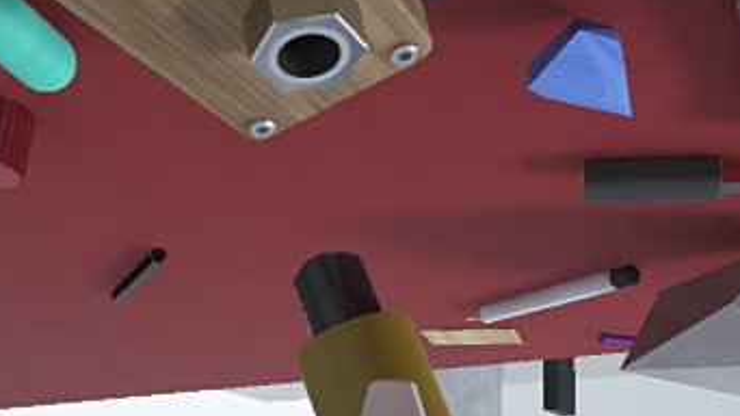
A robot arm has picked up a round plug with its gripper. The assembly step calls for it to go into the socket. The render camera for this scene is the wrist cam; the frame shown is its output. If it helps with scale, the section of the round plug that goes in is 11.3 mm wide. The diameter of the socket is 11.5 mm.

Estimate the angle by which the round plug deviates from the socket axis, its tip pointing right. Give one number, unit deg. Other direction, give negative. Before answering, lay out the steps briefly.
Tip at x=324, y=264
20 mm back along its center line: x=368, y=378
If it were straight, that would be at x=345, y=385
The difference has a component of 24.0 px right
At about 6.86 px/mm, that's 24.0 / 6.86 = 3.5 mm
Its rear end leans asin(3.5 / 20) = 10° that way, so its tip points left
Answer: -10
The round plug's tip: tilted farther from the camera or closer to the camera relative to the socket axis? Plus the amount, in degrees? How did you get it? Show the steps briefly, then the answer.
If it were straight, the round plug would be seen about 63° from end-on
It's seen about 63° from end-on
Its rear end leans 63 - 63 = 0°
Answer: 0°
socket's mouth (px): x=309, y=56
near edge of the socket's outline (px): x=305, y=34
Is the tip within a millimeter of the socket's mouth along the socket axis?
no
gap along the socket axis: 40.4 mm
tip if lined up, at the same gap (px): x=345, y=258
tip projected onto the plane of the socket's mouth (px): x=291, y=61
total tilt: 10°
